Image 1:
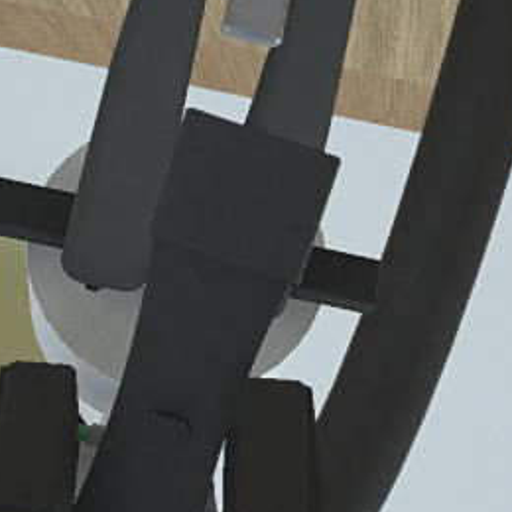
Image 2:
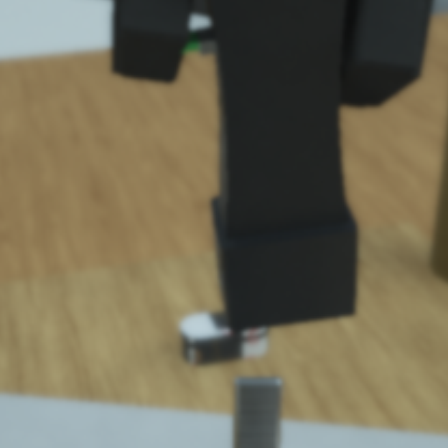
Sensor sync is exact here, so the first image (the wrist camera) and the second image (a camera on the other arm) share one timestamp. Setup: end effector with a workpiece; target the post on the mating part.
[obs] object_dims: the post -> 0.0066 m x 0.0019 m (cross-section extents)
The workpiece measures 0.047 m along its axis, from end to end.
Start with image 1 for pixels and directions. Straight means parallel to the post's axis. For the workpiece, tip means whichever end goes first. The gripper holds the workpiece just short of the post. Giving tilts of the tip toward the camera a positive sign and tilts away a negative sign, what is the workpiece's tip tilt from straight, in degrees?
+19°
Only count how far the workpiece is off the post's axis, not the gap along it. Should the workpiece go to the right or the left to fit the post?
It should go to the left.
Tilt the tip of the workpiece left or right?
Left
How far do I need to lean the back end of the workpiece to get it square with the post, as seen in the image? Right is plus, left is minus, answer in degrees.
8°
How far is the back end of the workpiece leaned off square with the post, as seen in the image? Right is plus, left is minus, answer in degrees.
-8°
